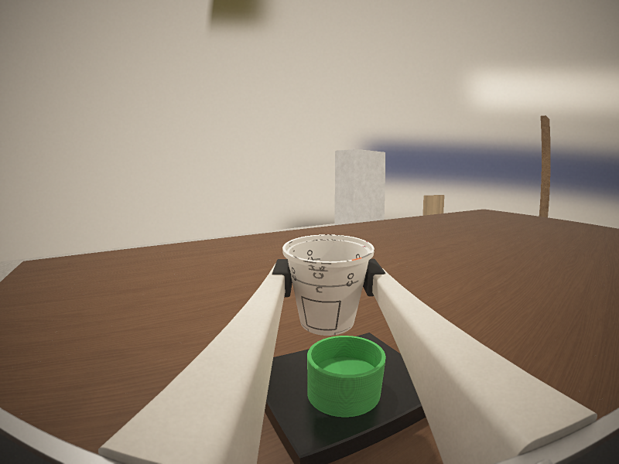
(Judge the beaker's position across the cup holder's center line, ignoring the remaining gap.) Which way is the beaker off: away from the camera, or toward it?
toward
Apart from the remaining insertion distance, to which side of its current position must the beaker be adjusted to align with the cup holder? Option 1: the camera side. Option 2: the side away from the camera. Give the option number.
2
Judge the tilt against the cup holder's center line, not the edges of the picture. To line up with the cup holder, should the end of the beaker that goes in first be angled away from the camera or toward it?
toward
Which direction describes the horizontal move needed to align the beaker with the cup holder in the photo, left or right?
Right
